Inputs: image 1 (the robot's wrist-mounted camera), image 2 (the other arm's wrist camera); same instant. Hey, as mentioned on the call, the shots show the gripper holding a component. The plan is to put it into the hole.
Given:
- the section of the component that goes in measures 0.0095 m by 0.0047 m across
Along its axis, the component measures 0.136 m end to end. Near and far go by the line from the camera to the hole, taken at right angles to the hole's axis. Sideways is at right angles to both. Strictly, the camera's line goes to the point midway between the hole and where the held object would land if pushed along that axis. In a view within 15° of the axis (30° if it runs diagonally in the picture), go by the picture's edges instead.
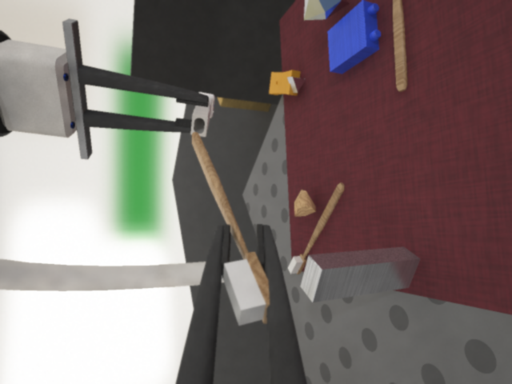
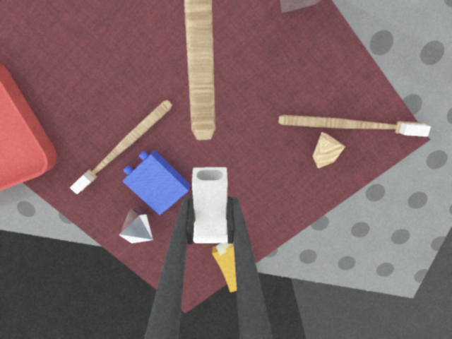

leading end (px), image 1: (194, 136)
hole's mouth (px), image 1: (199, 125)
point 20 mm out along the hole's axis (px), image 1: (195, 138)
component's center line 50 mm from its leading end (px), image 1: (212, 178)
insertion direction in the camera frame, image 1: [-0.02, -0.58, 0.81]
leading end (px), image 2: (203, 138)
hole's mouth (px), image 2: (209, 174)
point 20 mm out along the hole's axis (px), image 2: (208, 137)
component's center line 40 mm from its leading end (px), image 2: (199, 29)
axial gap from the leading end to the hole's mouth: 20 mm
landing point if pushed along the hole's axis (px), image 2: (205, 176)
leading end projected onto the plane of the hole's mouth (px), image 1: (197, 123)
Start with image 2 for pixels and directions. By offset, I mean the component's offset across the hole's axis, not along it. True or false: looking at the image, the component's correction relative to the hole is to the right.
True
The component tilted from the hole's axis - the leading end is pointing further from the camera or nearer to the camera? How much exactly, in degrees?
nearer, 19°
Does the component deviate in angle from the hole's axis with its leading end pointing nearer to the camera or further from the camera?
nearer
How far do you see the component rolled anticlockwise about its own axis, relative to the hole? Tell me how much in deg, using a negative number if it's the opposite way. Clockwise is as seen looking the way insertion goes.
5
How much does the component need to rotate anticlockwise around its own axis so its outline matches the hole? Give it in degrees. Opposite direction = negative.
-5
